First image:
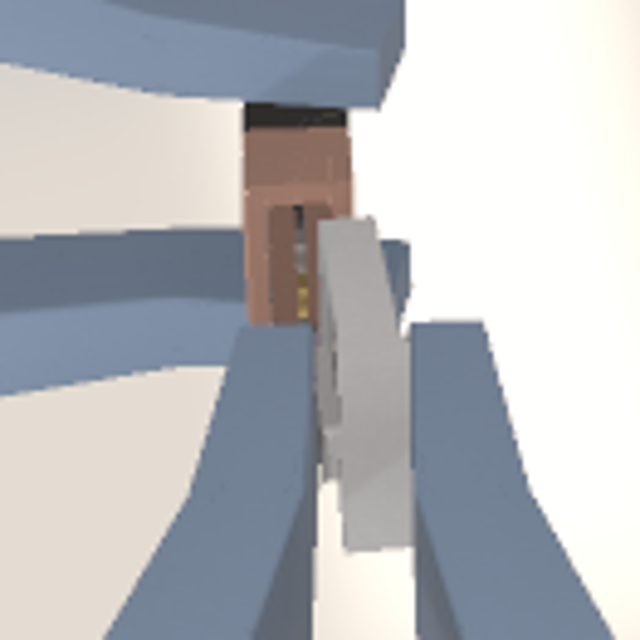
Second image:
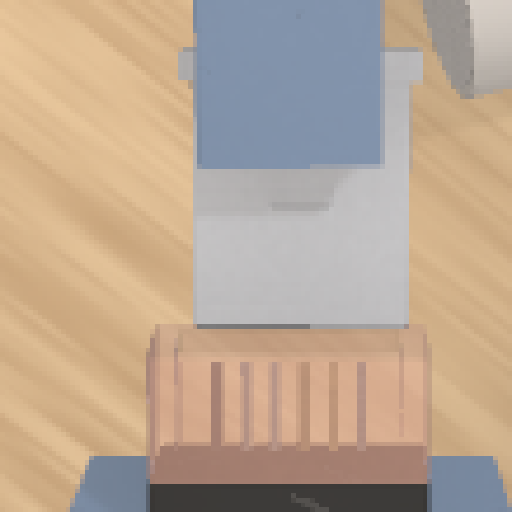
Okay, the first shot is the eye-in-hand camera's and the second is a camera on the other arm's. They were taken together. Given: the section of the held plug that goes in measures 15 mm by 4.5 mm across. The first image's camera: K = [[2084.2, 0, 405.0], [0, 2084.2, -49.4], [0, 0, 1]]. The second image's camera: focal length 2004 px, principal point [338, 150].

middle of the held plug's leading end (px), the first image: [348, 300]
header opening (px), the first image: [302, 291]
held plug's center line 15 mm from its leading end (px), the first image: [370, 417]
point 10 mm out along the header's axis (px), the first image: [303, 367]
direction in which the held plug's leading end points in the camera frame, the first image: [-0.13, -0.40, 0.91]
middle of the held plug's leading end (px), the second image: [301, 322]
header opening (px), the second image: [289, 341]
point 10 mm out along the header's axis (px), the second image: [288, 198]
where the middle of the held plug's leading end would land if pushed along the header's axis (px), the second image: [301, 326]
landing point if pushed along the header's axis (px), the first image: [348, 297]
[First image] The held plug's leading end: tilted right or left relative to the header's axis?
left
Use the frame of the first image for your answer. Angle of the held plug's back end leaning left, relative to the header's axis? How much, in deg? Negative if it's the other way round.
-4
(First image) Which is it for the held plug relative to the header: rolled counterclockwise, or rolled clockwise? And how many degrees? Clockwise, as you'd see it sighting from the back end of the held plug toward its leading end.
0°
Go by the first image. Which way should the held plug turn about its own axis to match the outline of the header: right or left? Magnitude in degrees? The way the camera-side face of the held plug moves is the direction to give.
0°
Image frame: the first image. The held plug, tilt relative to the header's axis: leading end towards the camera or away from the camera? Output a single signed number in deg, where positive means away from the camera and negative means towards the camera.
0
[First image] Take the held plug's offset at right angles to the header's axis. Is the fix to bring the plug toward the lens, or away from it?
Toward the lens, 0.8 mm.
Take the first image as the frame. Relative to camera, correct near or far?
Near
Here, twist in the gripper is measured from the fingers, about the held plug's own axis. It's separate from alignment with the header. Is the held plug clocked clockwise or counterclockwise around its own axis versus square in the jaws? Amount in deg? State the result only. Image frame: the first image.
0°
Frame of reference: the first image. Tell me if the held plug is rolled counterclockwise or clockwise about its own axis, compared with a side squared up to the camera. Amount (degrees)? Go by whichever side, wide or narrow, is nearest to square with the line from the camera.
clockwise, 7°
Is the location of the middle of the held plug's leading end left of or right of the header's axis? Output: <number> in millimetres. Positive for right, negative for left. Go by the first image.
3.5
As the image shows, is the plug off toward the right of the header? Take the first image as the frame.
Yes
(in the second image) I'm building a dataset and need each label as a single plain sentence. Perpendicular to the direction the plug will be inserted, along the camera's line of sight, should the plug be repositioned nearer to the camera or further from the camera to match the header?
It should be repositioned nearer to the camera.
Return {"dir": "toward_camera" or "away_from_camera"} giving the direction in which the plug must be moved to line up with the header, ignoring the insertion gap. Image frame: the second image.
{"dir": "toward_camera"}
